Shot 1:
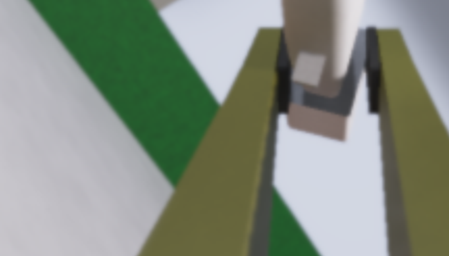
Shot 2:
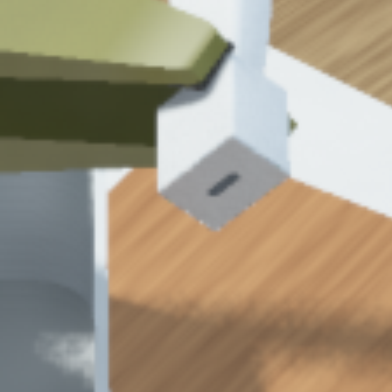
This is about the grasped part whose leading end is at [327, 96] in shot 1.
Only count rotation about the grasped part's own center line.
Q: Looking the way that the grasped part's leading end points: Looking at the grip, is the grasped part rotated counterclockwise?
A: no
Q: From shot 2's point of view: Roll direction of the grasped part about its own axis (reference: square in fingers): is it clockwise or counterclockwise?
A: counterclockwise
